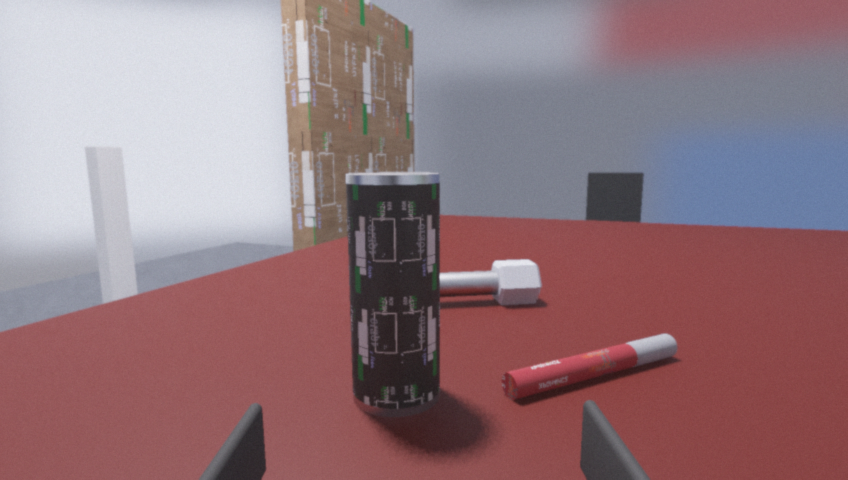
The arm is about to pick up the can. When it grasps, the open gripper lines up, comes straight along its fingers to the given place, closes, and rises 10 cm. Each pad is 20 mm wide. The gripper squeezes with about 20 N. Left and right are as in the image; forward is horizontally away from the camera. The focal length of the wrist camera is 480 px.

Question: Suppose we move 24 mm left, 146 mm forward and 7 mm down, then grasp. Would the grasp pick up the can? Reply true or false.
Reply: false

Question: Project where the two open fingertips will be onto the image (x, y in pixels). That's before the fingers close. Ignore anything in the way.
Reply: [308, 300] and [453, 299]
